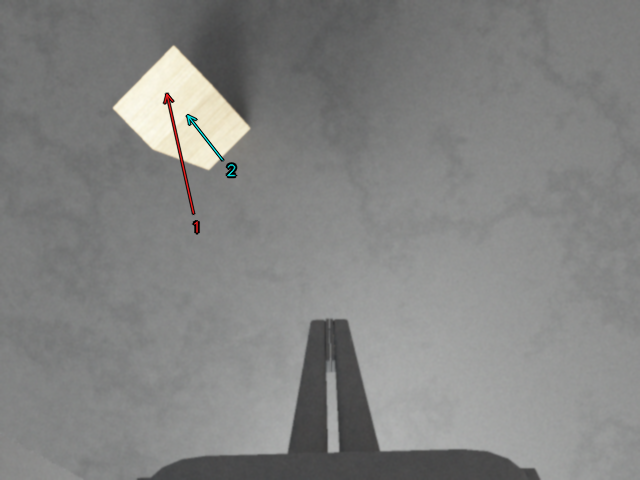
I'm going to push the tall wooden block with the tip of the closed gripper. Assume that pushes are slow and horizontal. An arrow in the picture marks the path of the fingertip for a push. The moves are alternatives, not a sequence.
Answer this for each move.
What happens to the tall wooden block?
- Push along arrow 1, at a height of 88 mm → It starts to tip over.
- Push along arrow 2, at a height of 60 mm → It starts to tip over.
